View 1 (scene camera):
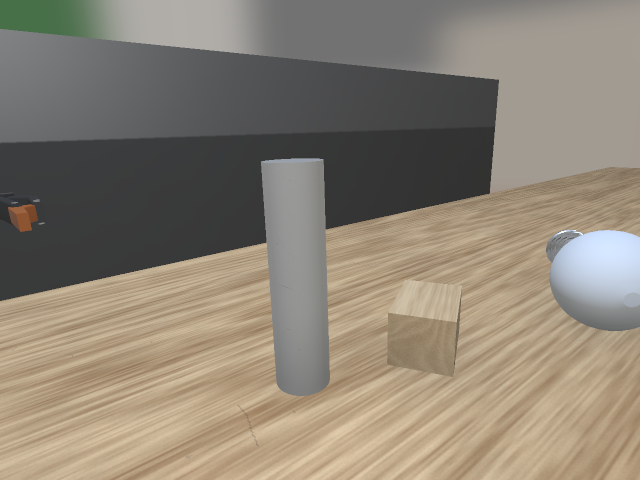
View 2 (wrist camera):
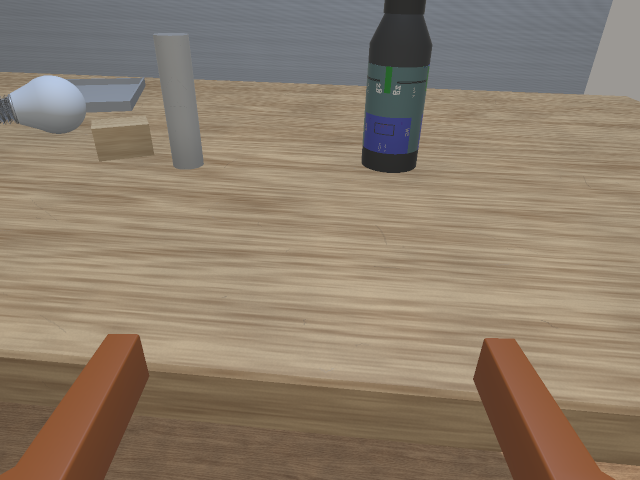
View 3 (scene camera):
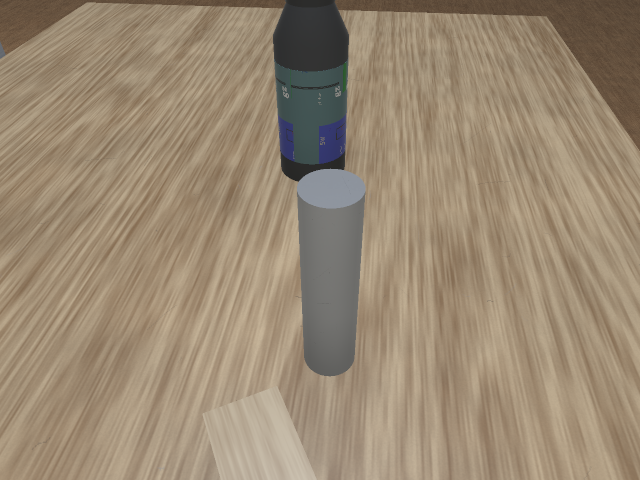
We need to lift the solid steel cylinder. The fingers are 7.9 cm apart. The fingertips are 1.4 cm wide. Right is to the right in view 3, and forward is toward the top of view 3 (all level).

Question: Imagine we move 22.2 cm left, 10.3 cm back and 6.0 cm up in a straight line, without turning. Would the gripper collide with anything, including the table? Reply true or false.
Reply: false
